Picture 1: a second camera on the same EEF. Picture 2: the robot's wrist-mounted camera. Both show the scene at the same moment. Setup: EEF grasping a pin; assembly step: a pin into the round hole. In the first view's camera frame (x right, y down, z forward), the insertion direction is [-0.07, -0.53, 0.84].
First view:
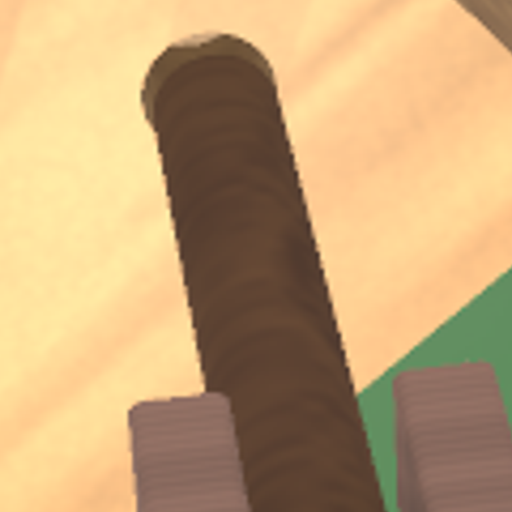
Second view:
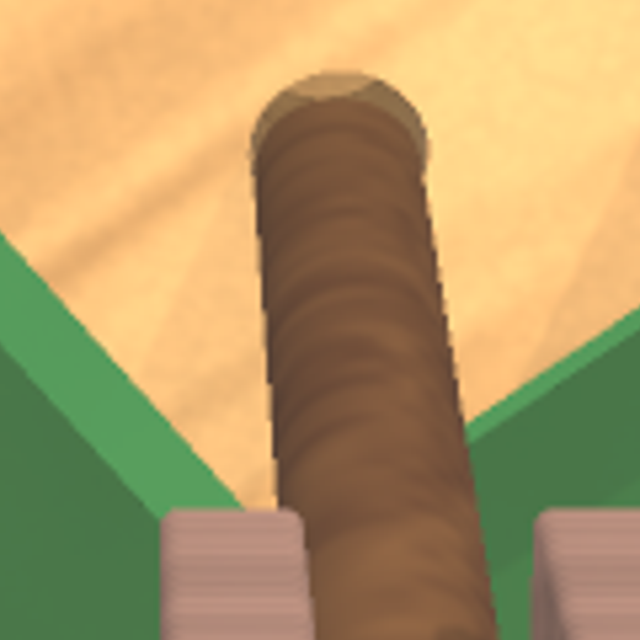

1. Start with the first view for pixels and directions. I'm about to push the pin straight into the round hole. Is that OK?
Yes. It's lined up and straight, so guide it straight in.
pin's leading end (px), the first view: (216, 112)
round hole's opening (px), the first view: (209, 94)
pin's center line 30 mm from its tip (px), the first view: (289, 436)
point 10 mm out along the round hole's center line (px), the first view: (230, 189)
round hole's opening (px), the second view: (338, 153)
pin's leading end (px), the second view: (337, 174)
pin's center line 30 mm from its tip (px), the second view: (388, 606)
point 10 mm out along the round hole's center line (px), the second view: (353, 275)
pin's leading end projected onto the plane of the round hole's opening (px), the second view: (335, 152)
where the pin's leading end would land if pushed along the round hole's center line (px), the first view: (212, 94)
